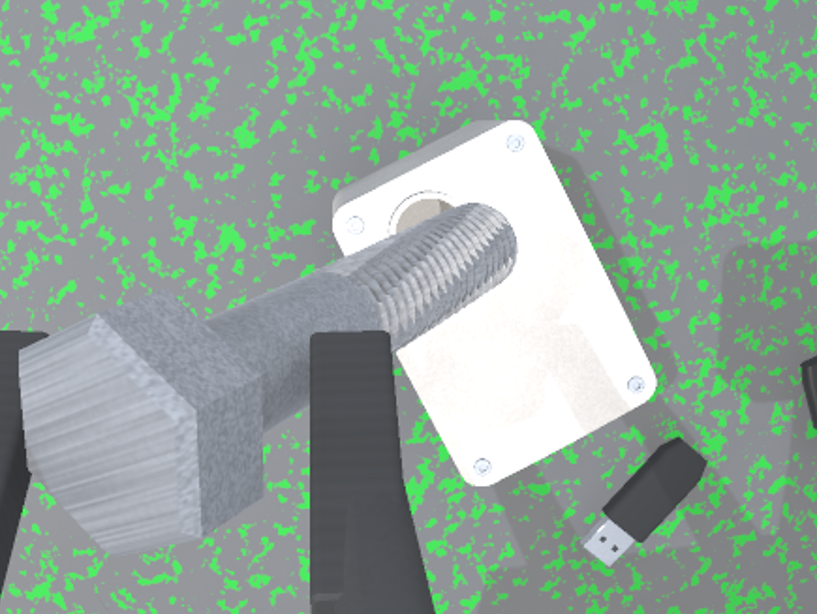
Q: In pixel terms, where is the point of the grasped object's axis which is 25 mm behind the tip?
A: (412, 281)
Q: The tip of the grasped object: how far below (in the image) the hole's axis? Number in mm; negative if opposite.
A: -4.3
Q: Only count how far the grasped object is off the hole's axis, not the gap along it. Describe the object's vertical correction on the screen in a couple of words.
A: Move it down
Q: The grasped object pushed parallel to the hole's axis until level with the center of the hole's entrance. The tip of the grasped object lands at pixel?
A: (443, 214)
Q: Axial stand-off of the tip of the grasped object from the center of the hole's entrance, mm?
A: Unclear when looking along the axis: probably 43 to 69 mm. A look from the side would help.
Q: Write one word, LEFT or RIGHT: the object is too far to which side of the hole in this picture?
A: RIGHT
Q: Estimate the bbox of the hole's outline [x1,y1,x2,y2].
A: [395, 198, 465, 267]
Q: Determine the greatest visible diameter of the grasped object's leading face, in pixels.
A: 82
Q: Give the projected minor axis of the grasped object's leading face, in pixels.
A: 72
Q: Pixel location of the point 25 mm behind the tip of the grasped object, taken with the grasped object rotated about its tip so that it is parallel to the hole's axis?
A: (500, 263)
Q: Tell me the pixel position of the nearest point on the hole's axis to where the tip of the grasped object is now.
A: (461, 269)
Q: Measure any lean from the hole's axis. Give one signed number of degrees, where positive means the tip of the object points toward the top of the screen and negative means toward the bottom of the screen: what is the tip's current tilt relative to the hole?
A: 7
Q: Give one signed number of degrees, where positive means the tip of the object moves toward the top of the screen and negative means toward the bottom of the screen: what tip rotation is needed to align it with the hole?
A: -7
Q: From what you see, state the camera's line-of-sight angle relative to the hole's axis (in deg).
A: 8
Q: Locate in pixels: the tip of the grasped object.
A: (478, 244)
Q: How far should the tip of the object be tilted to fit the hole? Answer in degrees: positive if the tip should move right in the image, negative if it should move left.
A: -31°
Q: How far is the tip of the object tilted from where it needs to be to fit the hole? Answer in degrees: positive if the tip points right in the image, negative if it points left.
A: +31°
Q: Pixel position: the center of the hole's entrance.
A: (430, 233)
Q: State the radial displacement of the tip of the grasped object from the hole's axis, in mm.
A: 5.2
